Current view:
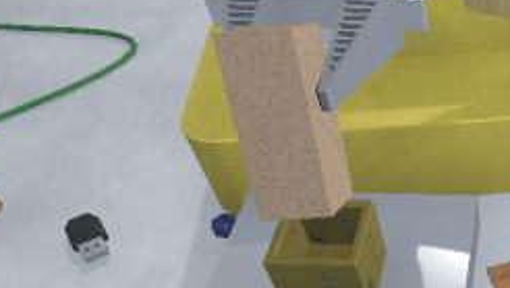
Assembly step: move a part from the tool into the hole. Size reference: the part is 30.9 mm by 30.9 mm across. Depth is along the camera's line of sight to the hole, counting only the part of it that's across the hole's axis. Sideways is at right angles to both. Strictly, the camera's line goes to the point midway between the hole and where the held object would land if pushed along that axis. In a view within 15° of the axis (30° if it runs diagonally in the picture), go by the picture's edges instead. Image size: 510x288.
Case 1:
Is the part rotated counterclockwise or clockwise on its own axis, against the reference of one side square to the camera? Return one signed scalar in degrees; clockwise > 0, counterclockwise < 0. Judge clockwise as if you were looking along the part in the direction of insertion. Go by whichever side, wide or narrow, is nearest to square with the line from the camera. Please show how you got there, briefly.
Across its tip, its midline runs from [274, 209] to [343, 205]
Square to the camera, that would run from [271, 214] to [344, 200]
So it's rolled about 23° clockwise
=> 23

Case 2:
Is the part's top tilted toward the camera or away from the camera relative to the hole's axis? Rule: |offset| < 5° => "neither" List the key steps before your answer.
If it were straight, the part would be seen about 47° from end-on
It's seen about 74° from end-on
Its top leans 74 - 47 = 27° away from the camera, so its tip points toward the camera
=> away
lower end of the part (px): [308, 207]
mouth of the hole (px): [320, 229]
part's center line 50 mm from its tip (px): [283, 95]
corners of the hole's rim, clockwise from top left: [294, 204], [362, 206], [347, 257], [274, 255]
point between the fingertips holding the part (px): [278, 100]
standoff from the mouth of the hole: 15.0 mm
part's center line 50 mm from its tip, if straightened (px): [276, 118]
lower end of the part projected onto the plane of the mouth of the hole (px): [317, 230]
